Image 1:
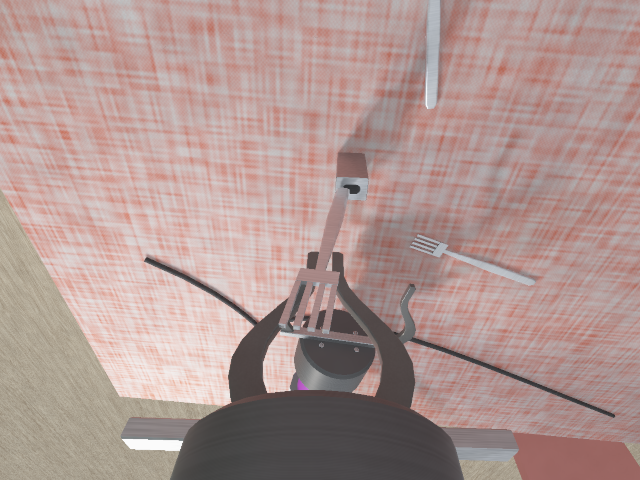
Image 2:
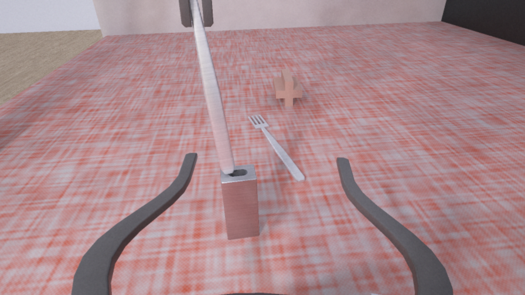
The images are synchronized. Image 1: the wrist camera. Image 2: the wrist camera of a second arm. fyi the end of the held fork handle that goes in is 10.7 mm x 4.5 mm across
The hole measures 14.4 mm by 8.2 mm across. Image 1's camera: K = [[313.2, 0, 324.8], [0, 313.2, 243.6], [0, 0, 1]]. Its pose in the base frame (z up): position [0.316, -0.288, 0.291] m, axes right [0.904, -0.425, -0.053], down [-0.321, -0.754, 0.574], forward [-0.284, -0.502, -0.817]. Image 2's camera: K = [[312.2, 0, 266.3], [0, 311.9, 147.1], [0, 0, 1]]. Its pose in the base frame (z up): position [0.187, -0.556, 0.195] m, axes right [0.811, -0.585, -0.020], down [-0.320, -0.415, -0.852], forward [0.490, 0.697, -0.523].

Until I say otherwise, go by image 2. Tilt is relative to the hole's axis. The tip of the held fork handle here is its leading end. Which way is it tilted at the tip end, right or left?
right

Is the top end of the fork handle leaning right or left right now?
Left

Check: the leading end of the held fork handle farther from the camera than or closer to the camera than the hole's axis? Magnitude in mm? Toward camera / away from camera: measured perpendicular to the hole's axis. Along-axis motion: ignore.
0 mm

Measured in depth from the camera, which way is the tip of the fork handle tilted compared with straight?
Toward the camera

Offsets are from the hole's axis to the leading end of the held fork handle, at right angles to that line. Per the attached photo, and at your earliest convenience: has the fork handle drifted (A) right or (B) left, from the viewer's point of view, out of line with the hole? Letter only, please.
B

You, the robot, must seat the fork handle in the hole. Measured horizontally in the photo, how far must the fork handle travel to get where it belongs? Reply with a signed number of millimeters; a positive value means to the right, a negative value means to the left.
+6 mm
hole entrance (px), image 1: (351, 189)
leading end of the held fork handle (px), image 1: (343, 189)
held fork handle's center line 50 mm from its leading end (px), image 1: (336, 213)
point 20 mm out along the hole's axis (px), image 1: (351, 200)
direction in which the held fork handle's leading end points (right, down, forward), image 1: [0.14, -0.47, 0.87]
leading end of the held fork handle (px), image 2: (229, 172)
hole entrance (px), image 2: (238, 172)
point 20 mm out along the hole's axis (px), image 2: (236, 149)
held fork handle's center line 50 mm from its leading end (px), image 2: (215, 108)
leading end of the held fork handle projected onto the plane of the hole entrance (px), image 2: (229, 173)
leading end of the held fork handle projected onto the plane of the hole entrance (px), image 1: (343, 188)

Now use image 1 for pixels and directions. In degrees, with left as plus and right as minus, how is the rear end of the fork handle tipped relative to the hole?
+5°
